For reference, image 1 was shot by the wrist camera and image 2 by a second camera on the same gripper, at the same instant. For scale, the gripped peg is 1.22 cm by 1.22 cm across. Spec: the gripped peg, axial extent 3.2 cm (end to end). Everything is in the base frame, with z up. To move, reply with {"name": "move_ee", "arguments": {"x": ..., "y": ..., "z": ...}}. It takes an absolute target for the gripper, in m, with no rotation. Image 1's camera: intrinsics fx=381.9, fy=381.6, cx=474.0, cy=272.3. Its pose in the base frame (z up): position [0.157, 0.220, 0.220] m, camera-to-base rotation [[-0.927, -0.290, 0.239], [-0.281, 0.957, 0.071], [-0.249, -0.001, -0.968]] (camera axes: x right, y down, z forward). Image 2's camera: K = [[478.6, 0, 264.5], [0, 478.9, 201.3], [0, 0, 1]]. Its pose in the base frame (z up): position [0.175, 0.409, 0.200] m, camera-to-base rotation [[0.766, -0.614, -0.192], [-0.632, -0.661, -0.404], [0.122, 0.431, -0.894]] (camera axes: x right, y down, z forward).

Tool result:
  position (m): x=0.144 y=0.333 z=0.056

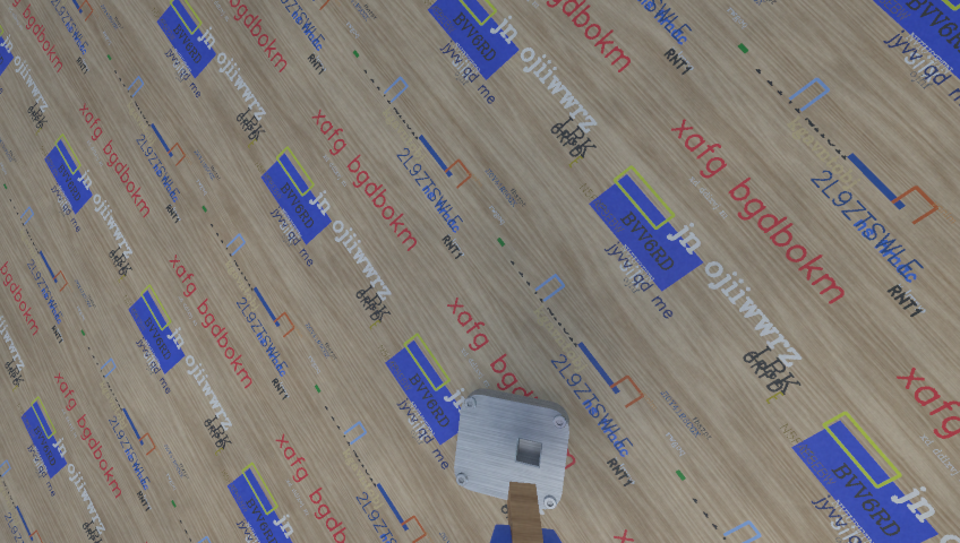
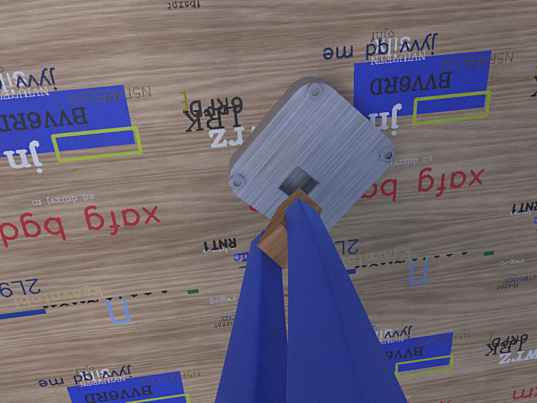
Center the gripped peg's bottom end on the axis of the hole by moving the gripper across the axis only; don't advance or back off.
{"name": "move_ee", "arguments": {"x": 0.145, "y": 0.327, "z": 0.056}}

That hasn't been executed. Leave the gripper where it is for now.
{"name": "move_ee", "arguments": {"x": 0.144, "y": 0.333, "z": 0.056}}
